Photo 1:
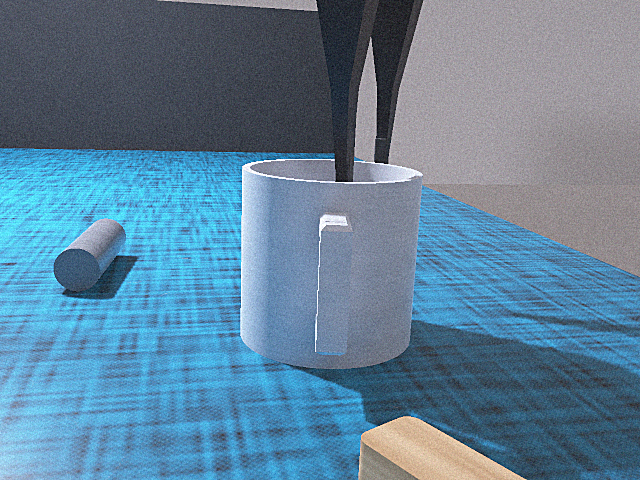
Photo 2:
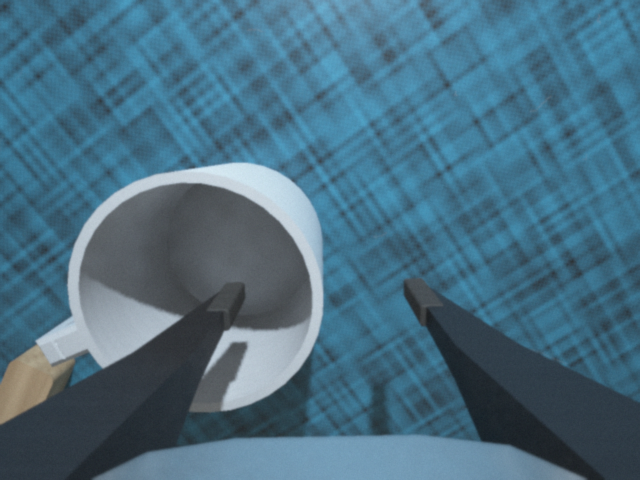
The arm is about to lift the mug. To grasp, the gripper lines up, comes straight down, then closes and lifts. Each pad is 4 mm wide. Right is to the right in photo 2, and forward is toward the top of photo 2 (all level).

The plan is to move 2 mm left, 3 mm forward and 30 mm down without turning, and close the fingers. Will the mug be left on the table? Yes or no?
No
